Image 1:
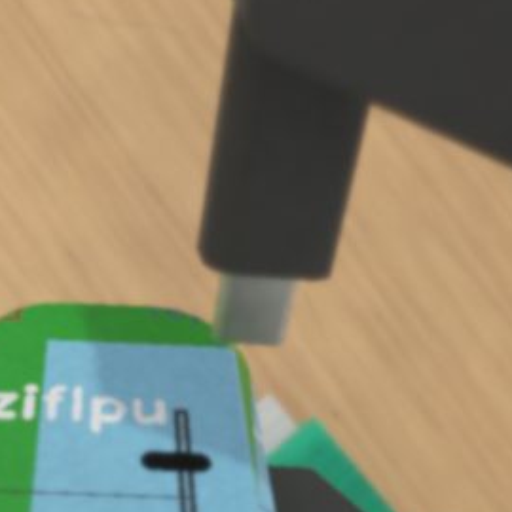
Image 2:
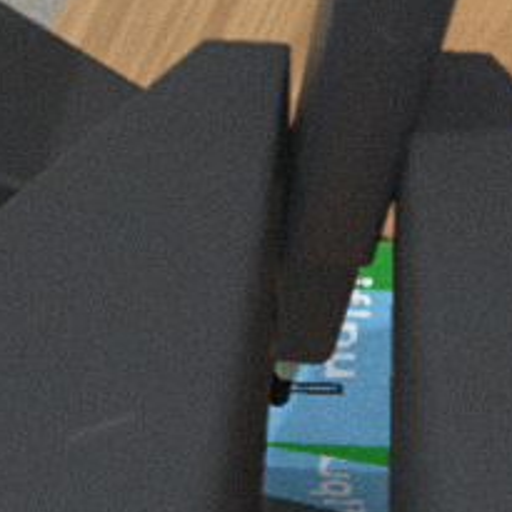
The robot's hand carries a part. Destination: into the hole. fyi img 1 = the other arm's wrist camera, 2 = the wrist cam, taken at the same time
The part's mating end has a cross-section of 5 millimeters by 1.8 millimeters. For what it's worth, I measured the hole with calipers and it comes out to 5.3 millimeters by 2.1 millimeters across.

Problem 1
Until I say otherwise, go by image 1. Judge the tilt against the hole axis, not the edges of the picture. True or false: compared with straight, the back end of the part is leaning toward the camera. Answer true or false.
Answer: false
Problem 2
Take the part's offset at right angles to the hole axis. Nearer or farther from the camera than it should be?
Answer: farther
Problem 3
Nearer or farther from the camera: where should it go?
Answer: nearer
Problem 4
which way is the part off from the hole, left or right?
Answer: right
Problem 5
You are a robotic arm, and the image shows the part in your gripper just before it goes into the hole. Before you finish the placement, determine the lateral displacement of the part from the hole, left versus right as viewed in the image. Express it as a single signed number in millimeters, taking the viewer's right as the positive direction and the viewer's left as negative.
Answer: +3 mm
